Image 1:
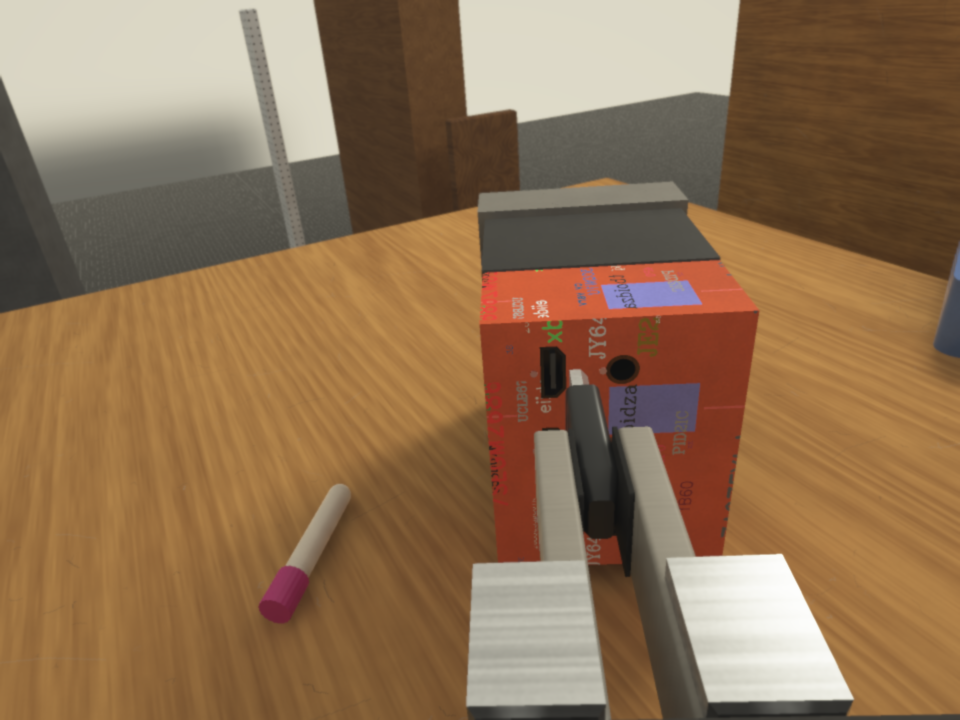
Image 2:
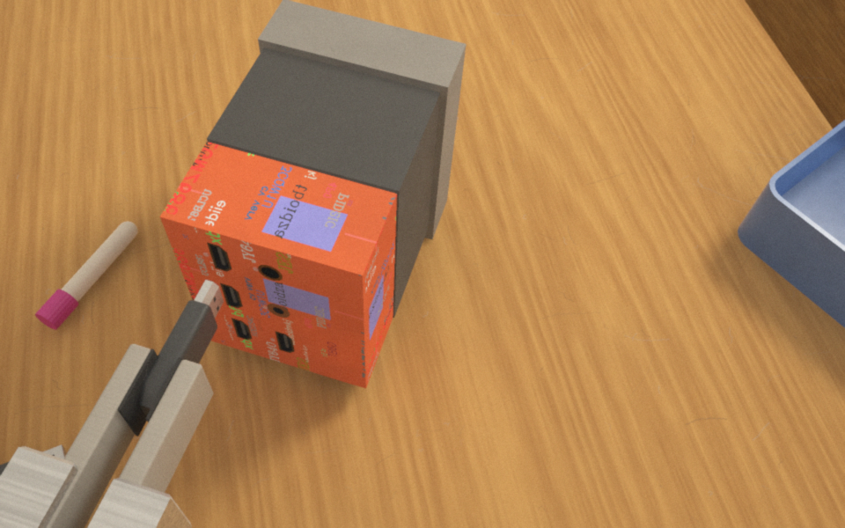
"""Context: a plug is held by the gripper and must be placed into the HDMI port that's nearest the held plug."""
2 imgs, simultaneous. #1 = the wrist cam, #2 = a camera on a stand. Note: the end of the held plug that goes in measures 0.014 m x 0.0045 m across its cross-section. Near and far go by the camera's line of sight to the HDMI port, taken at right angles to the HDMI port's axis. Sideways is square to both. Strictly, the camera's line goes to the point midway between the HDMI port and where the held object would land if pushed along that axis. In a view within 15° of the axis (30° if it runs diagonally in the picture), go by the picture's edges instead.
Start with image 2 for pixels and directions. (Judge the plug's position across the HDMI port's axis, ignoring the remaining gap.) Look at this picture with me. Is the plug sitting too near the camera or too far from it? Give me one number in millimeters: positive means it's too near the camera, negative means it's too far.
+4.3 mm
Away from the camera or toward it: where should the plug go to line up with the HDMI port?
Away from it
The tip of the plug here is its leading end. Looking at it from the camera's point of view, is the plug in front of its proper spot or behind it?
front
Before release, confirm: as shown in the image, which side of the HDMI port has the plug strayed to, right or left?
Right
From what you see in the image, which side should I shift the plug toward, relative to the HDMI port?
The left
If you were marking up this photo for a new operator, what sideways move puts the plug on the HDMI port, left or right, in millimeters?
Left, 4.1 mm
